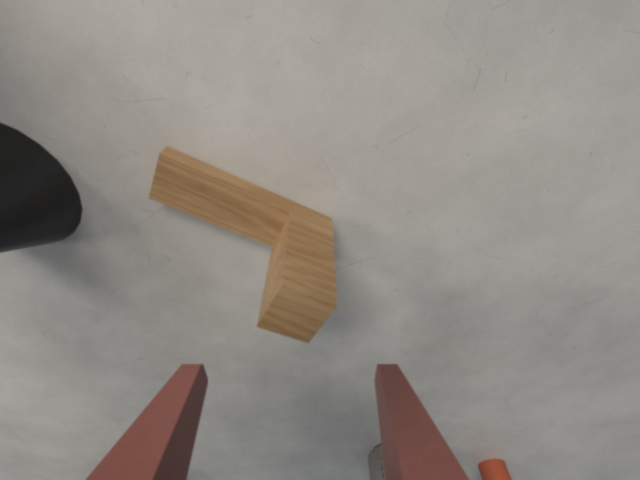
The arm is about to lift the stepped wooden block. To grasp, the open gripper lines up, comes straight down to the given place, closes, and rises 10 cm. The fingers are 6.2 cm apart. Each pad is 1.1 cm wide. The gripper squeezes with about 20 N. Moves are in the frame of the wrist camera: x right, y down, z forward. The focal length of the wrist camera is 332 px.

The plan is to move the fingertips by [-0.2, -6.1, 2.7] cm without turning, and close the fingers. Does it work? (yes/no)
no

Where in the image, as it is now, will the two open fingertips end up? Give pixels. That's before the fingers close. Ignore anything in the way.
[222, 210] and [361, 210]

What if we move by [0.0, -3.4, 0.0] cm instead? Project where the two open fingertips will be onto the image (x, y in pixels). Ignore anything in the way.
[205, 278] and [375, 278]

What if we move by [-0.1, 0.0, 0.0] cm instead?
[202, 371] and [372, 371]
